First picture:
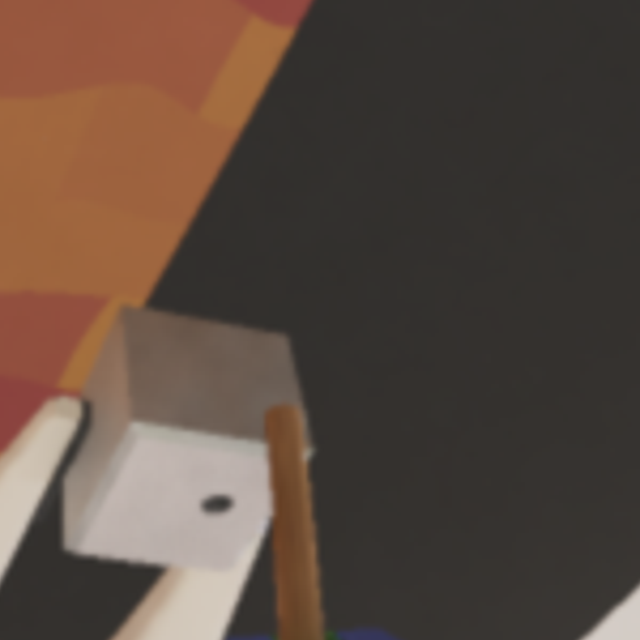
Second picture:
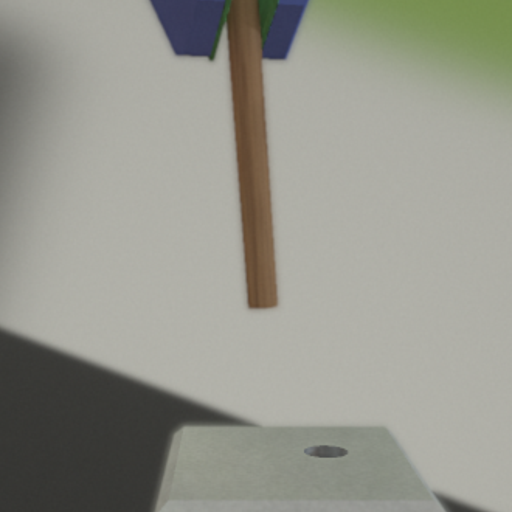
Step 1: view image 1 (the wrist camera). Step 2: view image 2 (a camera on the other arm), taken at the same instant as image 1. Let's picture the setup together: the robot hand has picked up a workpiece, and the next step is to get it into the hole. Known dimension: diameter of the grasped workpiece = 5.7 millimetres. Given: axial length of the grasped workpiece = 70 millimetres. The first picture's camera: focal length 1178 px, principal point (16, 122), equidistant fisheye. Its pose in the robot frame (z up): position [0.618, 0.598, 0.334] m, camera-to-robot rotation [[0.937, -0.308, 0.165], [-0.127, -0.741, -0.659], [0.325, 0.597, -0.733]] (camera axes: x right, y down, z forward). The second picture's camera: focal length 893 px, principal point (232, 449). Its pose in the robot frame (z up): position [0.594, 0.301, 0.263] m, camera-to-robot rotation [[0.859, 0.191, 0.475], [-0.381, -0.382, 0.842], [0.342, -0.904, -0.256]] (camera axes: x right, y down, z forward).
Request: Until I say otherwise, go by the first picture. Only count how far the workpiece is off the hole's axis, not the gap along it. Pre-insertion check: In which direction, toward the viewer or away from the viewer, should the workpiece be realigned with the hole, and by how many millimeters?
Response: Away from the viewer, 39.8 mm
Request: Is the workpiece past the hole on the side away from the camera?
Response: No
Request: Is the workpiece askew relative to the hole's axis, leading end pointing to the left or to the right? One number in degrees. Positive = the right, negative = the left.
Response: +4.7
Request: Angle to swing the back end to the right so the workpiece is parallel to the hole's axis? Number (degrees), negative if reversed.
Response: +4.7
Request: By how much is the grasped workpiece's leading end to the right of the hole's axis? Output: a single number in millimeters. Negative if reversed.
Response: +13.4
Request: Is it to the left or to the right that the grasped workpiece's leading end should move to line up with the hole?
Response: Left
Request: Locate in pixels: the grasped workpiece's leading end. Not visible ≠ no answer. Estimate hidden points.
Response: (282, 416)
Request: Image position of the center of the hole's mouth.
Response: (217, 504)
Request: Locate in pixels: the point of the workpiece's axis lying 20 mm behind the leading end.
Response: (292, 519)
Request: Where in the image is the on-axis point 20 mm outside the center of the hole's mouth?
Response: (229, 592)
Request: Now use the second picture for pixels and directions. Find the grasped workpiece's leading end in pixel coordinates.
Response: (263, 307)
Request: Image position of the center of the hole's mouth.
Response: (326, 451)
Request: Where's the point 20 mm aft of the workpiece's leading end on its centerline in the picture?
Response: (254, 192)
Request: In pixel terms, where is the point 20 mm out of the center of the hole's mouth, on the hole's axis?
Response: (330, 309)
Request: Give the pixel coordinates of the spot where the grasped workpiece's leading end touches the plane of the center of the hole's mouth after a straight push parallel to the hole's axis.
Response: (262, 390)
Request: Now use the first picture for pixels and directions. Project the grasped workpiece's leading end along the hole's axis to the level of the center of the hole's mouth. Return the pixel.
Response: (267, 346)
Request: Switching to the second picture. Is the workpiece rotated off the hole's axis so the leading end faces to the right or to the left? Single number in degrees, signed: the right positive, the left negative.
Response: +4.6
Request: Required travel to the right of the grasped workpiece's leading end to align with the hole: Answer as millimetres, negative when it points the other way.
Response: +10.4
